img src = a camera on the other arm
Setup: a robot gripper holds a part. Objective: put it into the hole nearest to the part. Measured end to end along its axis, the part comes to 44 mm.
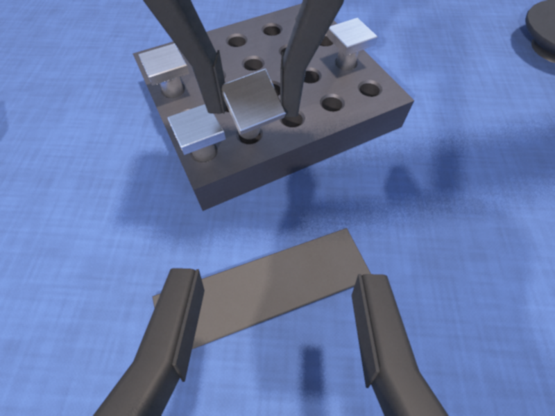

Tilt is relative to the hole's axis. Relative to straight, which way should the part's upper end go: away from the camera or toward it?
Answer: Its upper end should go away from the camera.
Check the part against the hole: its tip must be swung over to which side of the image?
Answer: Right
